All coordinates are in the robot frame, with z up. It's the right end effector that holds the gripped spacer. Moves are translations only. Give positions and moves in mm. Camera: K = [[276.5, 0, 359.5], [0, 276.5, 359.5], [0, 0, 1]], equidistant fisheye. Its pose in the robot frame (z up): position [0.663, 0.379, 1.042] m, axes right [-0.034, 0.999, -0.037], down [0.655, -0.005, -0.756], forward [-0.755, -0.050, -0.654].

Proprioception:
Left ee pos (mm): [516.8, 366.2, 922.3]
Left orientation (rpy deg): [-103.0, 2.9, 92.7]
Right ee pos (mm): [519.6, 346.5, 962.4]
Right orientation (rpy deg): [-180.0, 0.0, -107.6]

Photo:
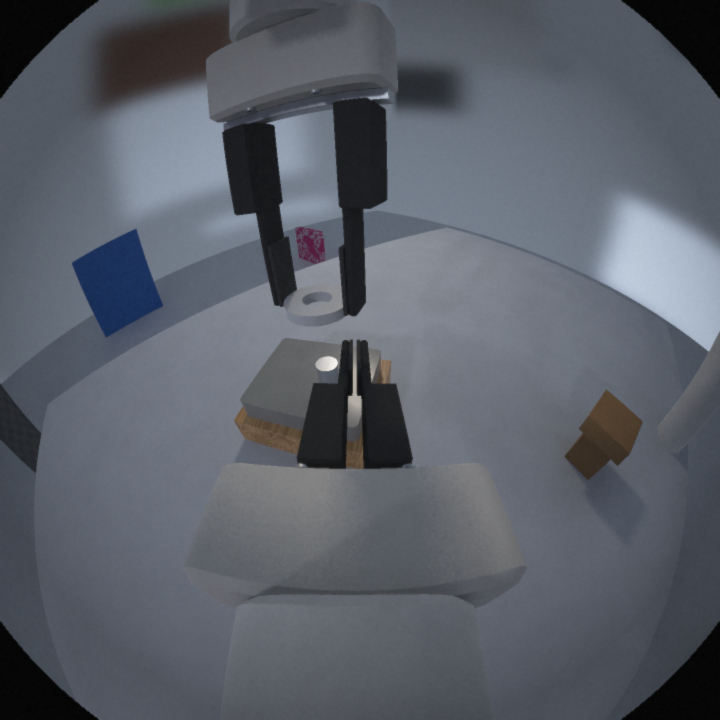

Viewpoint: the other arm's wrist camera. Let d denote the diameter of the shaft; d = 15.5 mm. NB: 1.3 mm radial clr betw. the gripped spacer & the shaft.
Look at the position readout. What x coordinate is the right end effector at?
519.6 mm

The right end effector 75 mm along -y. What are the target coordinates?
[519.6, 271.5, 962.4]
